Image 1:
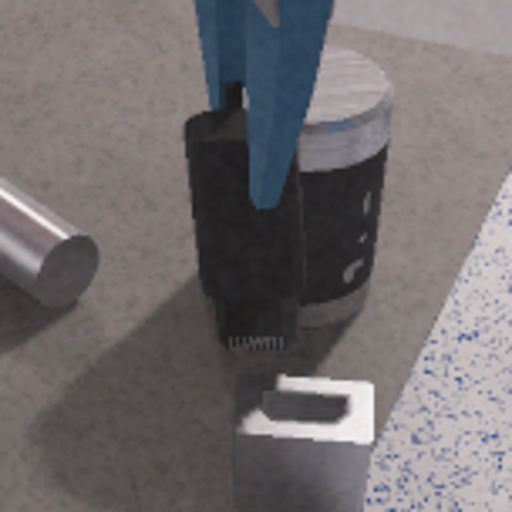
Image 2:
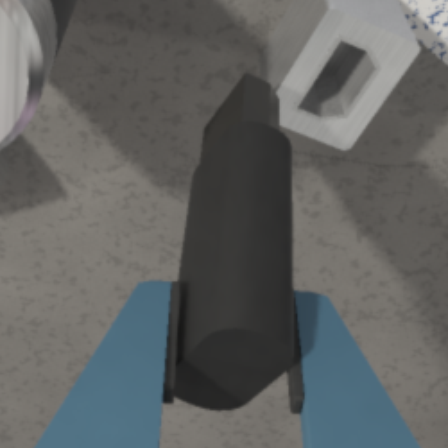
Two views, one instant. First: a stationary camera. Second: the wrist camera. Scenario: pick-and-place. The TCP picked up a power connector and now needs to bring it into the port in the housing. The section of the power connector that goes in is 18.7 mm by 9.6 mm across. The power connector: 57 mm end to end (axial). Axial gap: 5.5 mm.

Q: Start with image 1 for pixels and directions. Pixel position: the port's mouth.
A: [304, 407]

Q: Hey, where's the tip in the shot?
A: [258, 339]

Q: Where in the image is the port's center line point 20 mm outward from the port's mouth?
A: [311, 336]

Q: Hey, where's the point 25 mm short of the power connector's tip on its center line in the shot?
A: [250, 248]

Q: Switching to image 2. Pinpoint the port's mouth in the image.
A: [339, 83]

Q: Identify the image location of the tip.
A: [244, 109]

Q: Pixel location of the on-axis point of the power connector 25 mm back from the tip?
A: [237, 202]

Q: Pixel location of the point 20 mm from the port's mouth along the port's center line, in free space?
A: [354, 142]

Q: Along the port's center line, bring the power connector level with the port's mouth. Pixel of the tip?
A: [243, 94]

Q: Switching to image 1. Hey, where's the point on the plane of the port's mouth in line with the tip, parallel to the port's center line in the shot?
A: [257, 358]

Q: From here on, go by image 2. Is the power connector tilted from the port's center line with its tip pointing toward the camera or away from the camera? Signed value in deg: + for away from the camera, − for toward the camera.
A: -6

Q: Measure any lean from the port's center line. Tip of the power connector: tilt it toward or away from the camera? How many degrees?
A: Away, 6°

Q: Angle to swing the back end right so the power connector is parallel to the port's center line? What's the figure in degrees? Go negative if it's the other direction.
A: 5

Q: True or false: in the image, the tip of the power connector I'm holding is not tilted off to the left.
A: True

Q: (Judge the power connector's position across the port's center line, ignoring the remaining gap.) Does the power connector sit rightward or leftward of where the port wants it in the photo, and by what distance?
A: Leftward, 20.8 mm

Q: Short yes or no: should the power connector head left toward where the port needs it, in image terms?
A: No
